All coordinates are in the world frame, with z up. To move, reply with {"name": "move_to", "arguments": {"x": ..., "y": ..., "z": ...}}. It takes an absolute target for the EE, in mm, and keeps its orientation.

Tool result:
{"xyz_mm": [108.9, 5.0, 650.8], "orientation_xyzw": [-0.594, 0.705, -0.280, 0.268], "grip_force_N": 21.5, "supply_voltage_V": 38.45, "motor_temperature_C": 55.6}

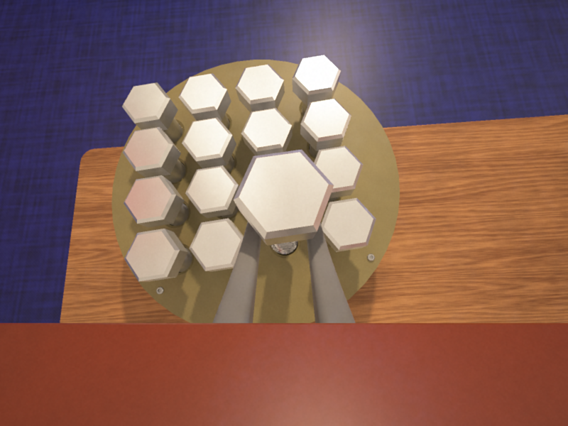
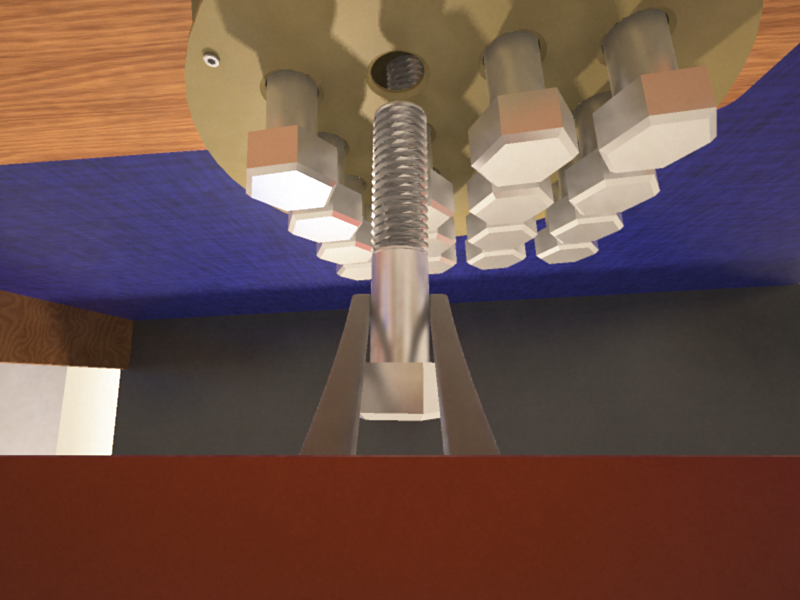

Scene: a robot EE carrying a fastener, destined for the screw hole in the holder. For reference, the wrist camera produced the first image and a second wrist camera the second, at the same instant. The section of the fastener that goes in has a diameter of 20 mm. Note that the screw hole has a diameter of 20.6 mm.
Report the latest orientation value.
[-0.594, 0.705, -0.280, 0.268]
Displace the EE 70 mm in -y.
{"name": "move_to", "arguments": {"x": 108.9, "y": -65.0, "z": 650.8}}
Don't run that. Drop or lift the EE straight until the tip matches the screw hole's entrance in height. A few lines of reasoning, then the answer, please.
Now at [108.9, 5.0, 650.8]
Move by [0.0, 0.0, -18.7]
x: 108.9 + 0.0 = 108.9
y: 5.0 + 0.0 = 5.0
z: 650.8 - 18.7 = 632.1
Answer: {"name": "move_to", "arguments": {"x": 108.9, "y": 5.0, "z": 632.1}}
